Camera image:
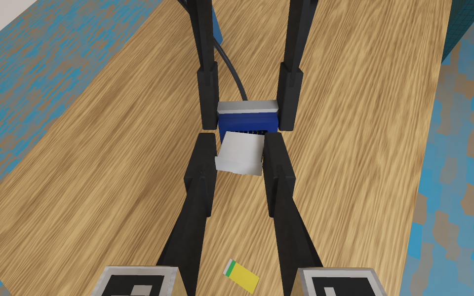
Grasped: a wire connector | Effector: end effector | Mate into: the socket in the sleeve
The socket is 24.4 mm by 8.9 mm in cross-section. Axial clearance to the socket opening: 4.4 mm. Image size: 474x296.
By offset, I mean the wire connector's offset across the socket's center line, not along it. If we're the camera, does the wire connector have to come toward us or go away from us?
away from us

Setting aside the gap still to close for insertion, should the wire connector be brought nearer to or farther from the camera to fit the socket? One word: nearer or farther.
farther

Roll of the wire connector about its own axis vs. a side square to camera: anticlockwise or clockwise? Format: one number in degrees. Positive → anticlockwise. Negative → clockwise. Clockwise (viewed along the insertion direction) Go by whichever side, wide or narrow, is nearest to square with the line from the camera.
11

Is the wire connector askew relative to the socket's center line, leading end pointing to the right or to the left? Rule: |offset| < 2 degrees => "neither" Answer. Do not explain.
Right

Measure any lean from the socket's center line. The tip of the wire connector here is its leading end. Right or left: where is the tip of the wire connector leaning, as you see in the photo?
right

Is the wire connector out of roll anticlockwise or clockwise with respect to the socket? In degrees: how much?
Clockwise, 1 degree

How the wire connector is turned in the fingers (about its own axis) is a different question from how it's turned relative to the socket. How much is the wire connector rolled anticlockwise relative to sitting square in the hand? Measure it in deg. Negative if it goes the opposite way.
1

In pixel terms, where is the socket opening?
(248,136)

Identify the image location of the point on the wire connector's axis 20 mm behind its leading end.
(239,162)

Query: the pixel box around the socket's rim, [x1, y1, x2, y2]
[228, 130, 268, 141]

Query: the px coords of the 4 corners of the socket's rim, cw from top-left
(228,131), (268,130), (267,140), (229,141)

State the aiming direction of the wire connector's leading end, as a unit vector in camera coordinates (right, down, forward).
[0.20, -0.70, 0.69]

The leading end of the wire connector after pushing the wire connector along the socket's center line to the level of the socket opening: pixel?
(245,133)

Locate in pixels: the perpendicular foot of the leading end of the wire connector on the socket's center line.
(248,140)

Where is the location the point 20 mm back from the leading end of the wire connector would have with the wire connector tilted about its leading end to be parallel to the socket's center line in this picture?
(246,162)
